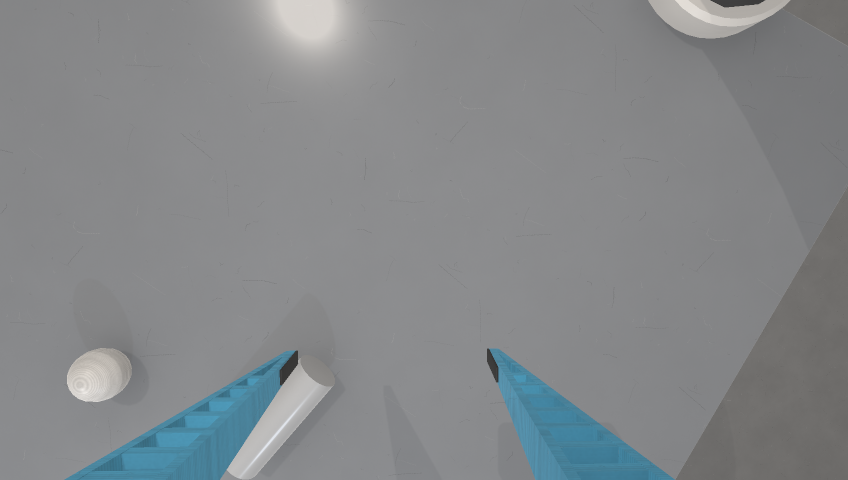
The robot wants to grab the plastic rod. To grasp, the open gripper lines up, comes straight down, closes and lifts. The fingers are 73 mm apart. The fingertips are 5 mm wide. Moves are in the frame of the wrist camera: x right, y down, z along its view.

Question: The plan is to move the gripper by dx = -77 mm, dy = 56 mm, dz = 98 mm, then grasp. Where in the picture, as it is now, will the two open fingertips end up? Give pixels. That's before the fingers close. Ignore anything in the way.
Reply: [221, 403] and [339, 401]

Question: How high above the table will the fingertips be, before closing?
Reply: 8 mm

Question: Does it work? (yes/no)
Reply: yes

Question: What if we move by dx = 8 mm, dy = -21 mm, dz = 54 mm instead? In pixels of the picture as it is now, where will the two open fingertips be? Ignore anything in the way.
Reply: [345, 287] and [487, 286]

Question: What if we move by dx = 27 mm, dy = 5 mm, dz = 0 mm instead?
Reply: [369, 369] and [557, 367]

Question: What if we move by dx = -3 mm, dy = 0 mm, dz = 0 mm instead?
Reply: [289, 357] and [478, 355]

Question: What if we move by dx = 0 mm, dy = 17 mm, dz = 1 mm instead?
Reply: [299, 399] and [486, 397]
